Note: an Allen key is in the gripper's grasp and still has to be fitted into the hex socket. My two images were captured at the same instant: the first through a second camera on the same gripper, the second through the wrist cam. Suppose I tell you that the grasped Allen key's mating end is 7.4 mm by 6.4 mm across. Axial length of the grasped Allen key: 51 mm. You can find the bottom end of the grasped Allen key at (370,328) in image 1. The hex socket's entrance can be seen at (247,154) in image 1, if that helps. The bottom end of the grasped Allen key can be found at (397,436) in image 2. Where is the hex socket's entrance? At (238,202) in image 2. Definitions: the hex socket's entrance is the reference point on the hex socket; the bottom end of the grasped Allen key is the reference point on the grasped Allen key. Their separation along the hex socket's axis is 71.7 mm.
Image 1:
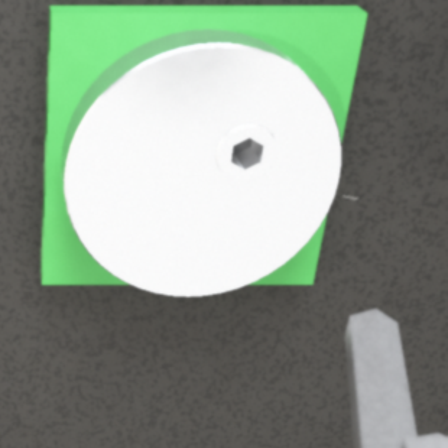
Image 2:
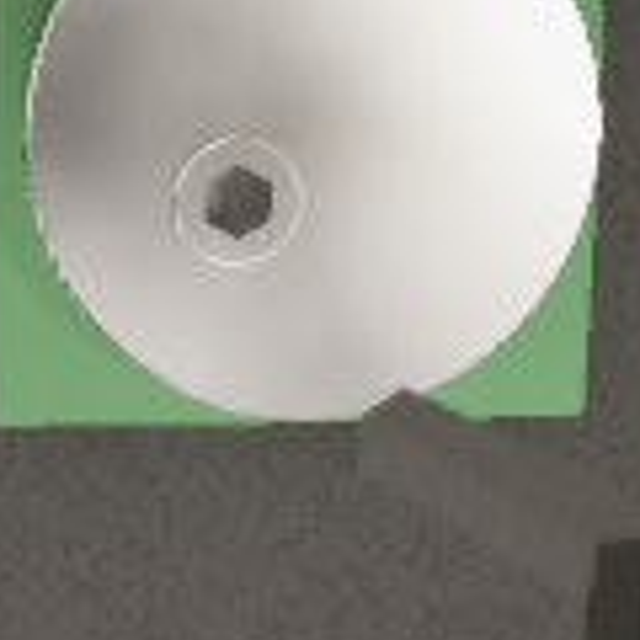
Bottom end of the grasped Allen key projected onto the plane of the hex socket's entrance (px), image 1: (247,140)
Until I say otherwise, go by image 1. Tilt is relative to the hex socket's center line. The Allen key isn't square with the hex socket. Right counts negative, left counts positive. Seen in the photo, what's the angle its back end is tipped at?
16°
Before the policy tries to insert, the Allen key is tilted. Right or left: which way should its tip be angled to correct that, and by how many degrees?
Left, 16 degrees
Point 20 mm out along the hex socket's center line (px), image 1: (272,194)
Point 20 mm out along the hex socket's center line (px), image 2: (270,241)
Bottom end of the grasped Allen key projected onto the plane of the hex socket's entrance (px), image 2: (242,231)
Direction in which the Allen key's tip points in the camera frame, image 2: [-0.28, -0.11, 0.95]
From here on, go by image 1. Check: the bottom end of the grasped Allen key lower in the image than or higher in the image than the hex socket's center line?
Higher
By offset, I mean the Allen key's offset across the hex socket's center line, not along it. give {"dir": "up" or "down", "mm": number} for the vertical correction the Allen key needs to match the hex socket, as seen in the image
{"dir": "down", "mm": 3}
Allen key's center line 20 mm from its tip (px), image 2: (558,522)
